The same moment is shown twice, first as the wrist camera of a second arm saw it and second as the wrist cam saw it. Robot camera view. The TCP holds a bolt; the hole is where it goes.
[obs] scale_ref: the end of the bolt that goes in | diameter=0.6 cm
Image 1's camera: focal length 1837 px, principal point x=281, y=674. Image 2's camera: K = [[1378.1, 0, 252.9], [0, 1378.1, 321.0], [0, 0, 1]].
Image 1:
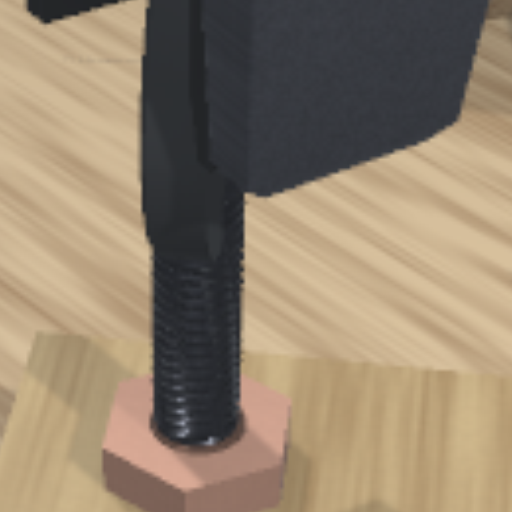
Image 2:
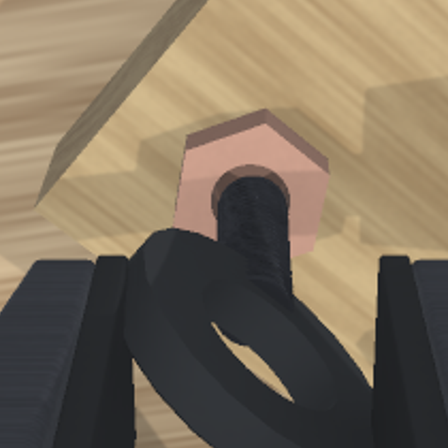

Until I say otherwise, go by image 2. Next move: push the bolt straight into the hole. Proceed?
Yes. It's lined up and straight, so push it straight in.
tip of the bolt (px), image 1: x=196, y=420
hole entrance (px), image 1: x=198, y=422
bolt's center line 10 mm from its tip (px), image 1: x=197, y=301
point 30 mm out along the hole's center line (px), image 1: x=200, y=15
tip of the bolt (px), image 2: x=252, y=207
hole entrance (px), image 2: x=250, y=201
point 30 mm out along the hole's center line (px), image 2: x=249, y=381
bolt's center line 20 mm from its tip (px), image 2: x=253, y=316
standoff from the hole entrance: 0 mm
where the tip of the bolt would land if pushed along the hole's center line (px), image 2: x=252, y=205
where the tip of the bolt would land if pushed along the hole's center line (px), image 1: x=196, y=425
